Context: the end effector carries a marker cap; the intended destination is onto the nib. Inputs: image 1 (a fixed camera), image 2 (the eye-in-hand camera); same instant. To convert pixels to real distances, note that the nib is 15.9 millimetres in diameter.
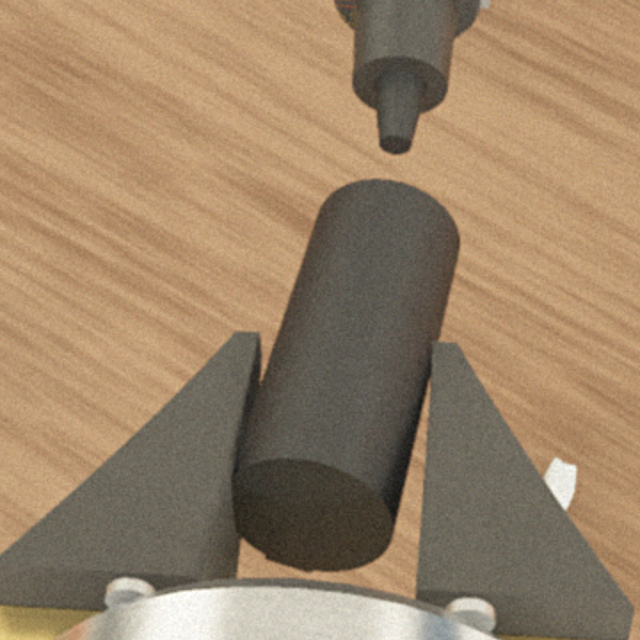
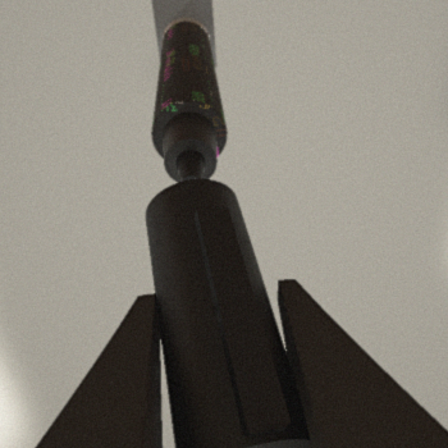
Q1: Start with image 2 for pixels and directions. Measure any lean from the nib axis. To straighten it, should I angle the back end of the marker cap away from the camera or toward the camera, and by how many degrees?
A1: Toward the camera, 14 degrees

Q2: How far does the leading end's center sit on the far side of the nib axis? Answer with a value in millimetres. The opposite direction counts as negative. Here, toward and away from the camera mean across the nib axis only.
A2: -2
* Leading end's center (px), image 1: [388, 234]
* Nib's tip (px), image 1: [395, 145]
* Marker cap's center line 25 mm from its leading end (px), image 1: [352, 361]
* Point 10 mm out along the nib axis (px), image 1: [390, 202]
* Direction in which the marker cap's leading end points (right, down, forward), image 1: [0.18, -0.65, 0.74]
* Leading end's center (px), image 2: [192, 211]
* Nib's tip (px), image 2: [191, 183]
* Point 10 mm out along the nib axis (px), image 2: [192, 206]
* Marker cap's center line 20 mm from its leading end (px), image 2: [209, 288]
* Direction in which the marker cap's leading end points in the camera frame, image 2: [-0.23, -0.71, 0.67]
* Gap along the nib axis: 14 mm
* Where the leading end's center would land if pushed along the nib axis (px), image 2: [191, 177]
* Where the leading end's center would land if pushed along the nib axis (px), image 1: [394, 152]
